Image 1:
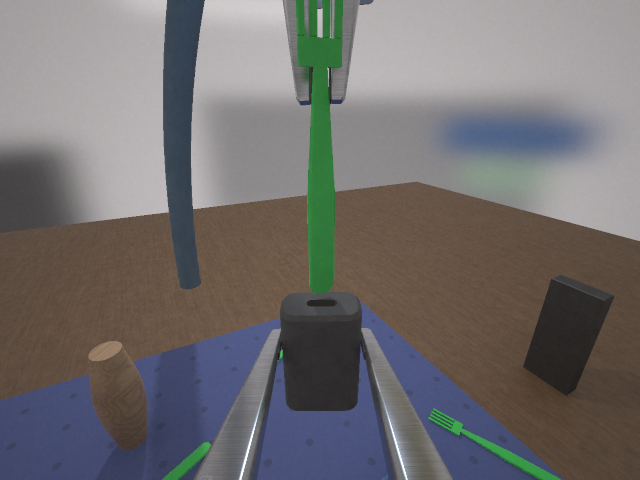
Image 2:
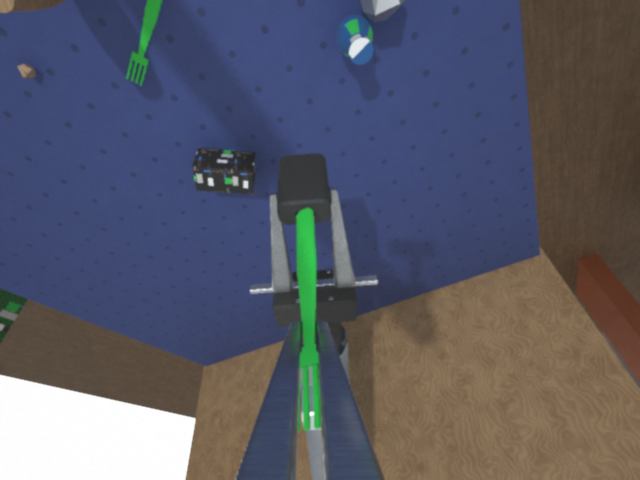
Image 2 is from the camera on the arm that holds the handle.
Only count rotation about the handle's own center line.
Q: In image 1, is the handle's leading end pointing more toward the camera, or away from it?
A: Away
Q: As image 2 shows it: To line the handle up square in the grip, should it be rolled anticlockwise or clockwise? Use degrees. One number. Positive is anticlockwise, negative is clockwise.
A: -29
